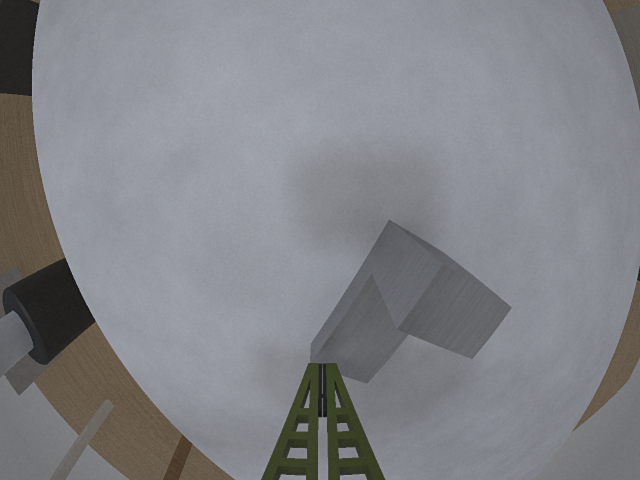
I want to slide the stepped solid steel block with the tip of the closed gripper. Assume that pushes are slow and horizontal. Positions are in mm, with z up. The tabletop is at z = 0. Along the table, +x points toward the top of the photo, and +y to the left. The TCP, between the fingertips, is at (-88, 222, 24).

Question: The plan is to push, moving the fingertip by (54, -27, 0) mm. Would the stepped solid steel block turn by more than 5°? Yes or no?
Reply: Yes

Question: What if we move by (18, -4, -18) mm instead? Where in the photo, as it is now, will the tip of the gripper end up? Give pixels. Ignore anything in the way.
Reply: (329, 314)

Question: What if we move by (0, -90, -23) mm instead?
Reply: (470, 327)

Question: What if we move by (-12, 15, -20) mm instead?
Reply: (294, 358)

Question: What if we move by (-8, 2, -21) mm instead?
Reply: (318, 352)
